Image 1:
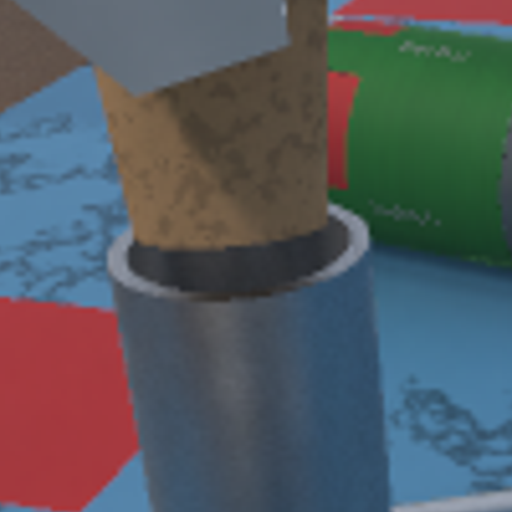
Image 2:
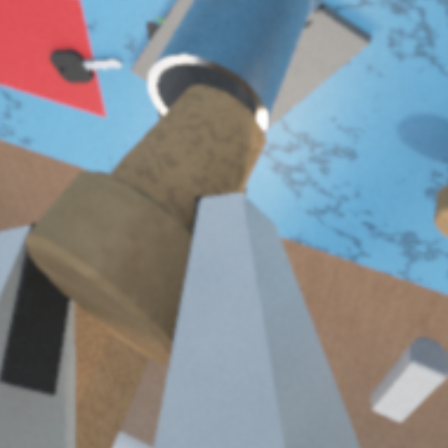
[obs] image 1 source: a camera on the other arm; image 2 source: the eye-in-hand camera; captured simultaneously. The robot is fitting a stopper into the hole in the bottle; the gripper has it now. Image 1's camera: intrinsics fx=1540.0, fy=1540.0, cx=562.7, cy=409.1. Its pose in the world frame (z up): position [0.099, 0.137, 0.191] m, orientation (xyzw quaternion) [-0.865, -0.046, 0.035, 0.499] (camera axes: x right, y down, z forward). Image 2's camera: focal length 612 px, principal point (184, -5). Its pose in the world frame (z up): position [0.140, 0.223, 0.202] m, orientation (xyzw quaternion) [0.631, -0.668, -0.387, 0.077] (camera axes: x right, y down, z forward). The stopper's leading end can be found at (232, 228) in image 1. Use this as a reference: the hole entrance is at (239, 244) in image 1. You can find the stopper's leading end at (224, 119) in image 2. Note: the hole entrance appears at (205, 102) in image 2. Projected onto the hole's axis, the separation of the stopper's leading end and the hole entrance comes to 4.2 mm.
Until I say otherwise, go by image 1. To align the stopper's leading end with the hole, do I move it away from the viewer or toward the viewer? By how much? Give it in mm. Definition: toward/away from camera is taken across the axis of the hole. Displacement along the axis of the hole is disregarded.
6 mm away
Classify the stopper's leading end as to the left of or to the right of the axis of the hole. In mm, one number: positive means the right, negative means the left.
0
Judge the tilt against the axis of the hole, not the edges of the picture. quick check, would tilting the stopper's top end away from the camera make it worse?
yes
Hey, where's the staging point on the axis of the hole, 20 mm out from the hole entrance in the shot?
(212, 36)
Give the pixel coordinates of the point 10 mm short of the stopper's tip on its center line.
(219, 115)
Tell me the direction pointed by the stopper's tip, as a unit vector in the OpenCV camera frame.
[0.05, 0.95, 0.31]
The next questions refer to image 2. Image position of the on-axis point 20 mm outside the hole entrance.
(163, 189)
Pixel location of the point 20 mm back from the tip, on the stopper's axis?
(162, 209)
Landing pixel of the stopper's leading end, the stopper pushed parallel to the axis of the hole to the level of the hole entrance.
(232, 102)
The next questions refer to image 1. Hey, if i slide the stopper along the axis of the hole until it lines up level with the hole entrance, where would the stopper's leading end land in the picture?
(237, 270)
